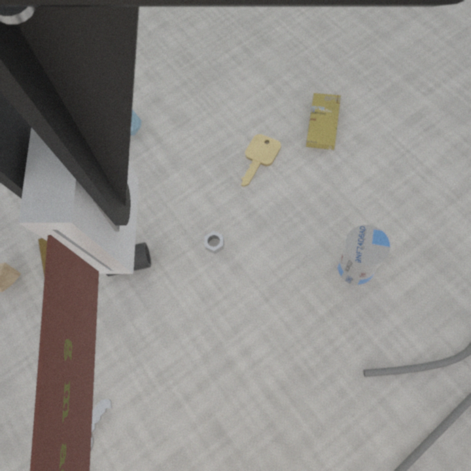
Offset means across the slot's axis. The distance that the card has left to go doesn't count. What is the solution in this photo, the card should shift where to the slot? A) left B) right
B

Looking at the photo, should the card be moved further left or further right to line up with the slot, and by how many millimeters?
Further right, 2.9 mm

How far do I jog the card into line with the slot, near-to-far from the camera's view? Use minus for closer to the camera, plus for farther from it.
+7.0 mm

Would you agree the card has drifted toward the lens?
Yes

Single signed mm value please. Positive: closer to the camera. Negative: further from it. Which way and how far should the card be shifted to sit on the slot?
-7.0

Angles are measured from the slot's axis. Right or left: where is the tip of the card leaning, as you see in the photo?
left

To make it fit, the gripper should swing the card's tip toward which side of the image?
Right
